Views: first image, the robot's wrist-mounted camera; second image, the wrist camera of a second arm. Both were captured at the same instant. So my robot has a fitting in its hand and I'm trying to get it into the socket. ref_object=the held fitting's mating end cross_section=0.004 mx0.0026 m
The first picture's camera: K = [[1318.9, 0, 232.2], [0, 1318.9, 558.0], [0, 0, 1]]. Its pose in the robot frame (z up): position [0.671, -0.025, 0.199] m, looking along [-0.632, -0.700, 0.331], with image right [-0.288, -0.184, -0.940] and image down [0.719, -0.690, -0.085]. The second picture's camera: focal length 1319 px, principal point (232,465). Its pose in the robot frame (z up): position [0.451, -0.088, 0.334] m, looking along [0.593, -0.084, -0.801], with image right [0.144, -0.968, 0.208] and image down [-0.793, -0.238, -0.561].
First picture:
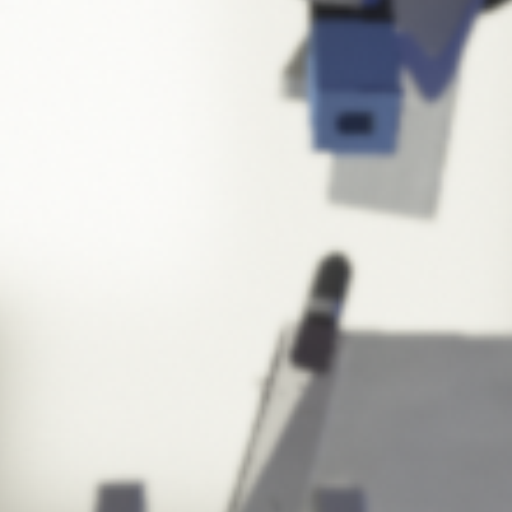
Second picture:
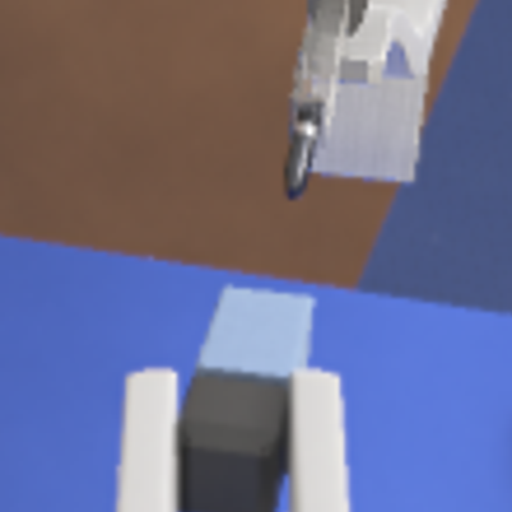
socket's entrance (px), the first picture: (356,123)
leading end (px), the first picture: (338,254)
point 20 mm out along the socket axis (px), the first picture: (364,231)
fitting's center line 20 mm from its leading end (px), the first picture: (301,387)
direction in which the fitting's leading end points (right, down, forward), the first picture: [0.22, -0.75, 0.62]
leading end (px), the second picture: (291,194)
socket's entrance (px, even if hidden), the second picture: (265,335)
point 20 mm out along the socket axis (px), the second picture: (292,240)
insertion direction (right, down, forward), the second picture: [-0.17, 0.59, -0.79]
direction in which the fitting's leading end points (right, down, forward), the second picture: [-0.17, 0.74, -0.65]
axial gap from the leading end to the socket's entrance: 0.025 m
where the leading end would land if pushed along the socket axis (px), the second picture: (257,307)
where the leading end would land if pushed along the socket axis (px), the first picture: (330,115)

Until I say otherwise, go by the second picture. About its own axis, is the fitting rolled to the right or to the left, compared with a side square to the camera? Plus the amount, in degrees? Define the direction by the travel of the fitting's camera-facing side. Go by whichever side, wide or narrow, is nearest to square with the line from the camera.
Can't tell exactly from this view: probably between 33 degrees left and 2 degrees left. A closer look or another angle would help.

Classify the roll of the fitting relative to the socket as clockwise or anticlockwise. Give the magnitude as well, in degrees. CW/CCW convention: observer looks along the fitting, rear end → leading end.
Hard to tell from this view: somewhere between 15 degrees clockwise and 16 degrees anticlockwise. A closer look or another angle would help.

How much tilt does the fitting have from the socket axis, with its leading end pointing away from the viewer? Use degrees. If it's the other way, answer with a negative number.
12

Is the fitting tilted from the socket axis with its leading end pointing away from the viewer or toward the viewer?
away

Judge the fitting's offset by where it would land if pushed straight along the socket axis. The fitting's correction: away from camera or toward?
Away from the camera.

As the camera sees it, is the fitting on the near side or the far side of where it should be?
the near side

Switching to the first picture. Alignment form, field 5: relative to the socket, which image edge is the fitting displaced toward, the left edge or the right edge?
Left edge

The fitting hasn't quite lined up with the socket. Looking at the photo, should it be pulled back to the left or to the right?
It should be pulled back to the right.
